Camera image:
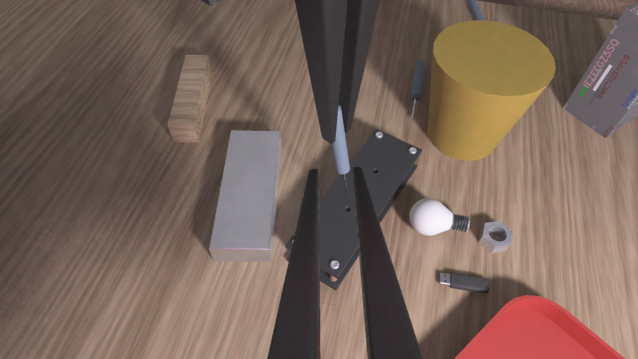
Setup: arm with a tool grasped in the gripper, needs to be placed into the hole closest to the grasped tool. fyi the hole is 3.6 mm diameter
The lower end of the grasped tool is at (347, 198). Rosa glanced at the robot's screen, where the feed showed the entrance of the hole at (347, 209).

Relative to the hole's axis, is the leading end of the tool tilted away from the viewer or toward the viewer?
toward

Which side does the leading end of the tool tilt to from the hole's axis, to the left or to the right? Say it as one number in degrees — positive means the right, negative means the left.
9.5

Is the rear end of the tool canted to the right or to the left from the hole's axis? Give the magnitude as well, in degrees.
left, 9.5°

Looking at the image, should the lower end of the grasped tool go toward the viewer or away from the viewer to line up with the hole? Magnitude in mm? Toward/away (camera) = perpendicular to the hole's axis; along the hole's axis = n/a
toward, 0.5 mm

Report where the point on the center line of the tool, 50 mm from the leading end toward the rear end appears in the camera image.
(339, 145)

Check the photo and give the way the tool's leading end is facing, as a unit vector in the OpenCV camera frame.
[0.15, 0.63, 0.76]

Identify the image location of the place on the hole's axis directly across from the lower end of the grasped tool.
(348, 198)

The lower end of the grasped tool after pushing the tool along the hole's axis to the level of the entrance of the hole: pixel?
(346, 208)
